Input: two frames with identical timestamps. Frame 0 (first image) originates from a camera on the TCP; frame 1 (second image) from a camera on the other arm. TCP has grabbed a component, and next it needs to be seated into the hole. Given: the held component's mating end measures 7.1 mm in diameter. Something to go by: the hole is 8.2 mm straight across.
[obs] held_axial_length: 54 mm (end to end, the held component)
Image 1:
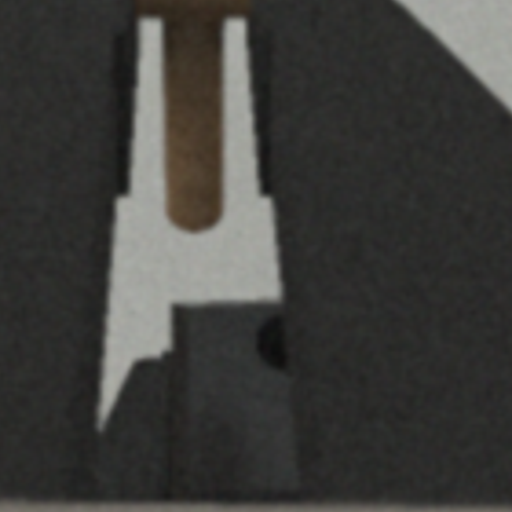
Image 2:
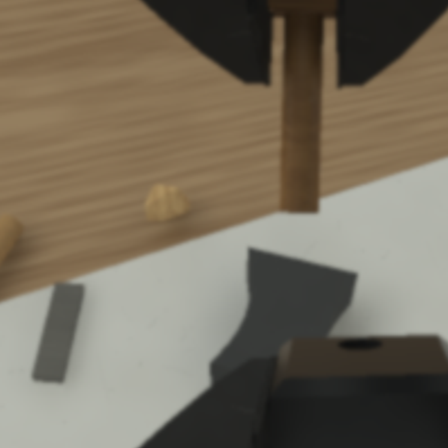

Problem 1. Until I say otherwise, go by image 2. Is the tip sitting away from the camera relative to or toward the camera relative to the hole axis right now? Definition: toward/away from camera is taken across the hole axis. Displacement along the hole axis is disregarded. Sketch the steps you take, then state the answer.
Image 2: tip at [299, 212], hole at [360, 344]
Image 1: tip at [194, 208], hole at [287, 341]
Let g be the gap along the axis, d the offset away from image 2's camera, and s the offset to the right in image 2
s ≈ -10.1 mm
In image 2 it looks 23.5 mm out along the axis: 0.96 g + 0.27 d + 0.01 s = 23.5
In image 1 it looks 14.5 mm out along the axis: 0.55 g + 0.83 d + 0.03 s = 14.5
Solving: g = 24.1 mm, d = 1.9 mm
Answer: Away
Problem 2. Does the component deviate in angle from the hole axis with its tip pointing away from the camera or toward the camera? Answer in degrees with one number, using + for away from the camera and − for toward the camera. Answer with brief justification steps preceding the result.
If it were straight, the component would be seen about 83° from end-on
It's seen about 85° from end-on
Its rear end leans 85 - 83 = 2° away from the camera, so its tip points toward the camera
Answer: -2
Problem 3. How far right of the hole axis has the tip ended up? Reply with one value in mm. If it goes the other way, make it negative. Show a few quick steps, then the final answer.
Tip at [299, 212], hole at [360, 344]
Gap along the axis ≈ 23.9 mm
Pushed straight in, it lands at [304, 343]
Its miss has a component of 56.1 px left
Scale that way ≈ 5.55 px/mm
Offset = 56.1 / 5.55 = 10.1 mm
Answer: -10.1
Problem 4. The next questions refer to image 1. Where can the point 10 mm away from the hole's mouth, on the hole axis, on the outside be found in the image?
[284, 292]
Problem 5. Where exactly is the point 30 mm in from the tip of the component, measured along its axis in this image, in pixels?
[192, 18]
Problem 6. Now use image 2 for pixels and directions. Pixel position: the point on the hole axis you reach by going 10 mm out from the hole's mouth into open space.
[358, 289]
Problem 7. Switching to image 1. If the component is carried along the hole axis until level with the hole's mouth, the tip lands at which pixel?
[206, 331]
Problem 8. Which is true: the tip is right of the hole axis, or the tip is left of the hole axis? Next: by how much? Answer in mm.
Left, 10.1 mm
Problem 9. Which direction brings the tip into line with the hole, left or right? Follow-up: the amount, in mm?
Right, 10.1 mm
